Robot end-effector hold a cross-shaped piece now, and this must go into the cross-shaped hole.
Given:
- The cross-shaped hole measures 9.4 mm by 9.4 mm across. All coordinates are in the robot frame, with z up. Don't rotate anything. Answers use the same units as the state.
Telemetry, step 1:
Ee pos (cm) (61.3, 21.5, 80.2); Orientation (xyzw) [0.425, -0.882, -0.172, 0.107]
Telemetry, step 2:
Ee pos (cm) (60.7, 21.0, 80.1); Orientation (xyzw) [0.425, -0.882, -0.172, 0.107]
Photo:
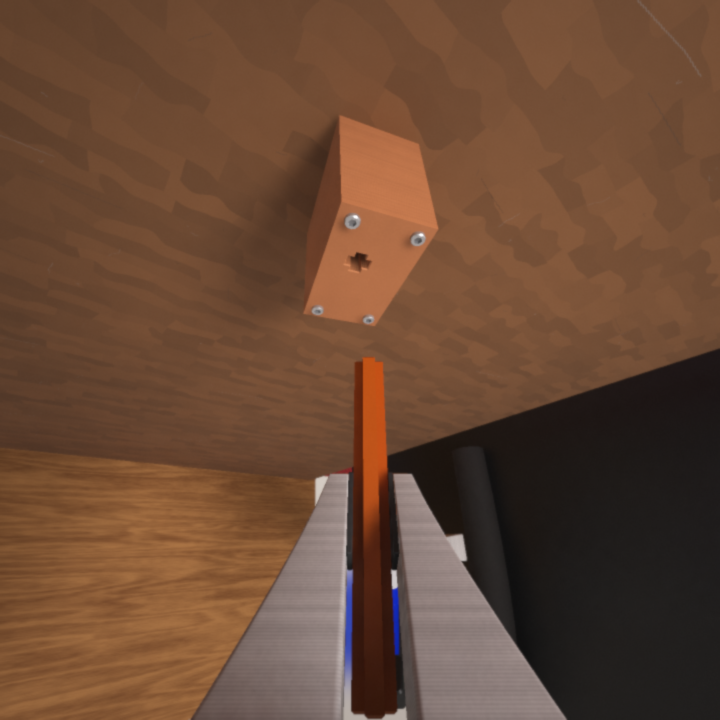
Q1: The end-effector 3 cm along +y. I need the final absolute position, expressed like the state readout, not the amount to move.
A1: (60.7, 24.0, 80.1)
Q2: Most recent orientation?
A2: [0.425, -0.882, -0.172, 0.107]
